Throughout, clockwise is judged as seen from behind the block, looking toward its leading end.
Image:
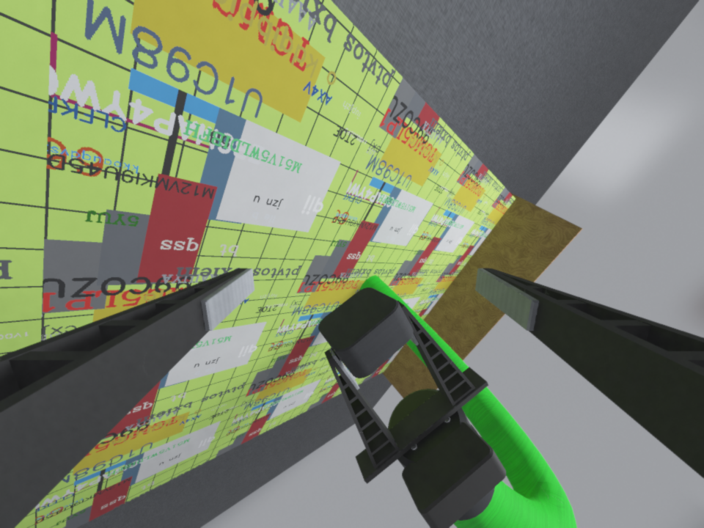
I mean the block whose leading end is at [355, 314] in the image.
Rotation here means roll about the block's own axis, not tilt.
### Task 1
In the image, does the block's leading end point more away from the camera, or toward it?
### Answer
Toward
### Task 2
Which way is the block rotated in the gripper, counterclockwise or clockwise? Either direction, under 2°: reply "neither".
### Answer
Clockwise
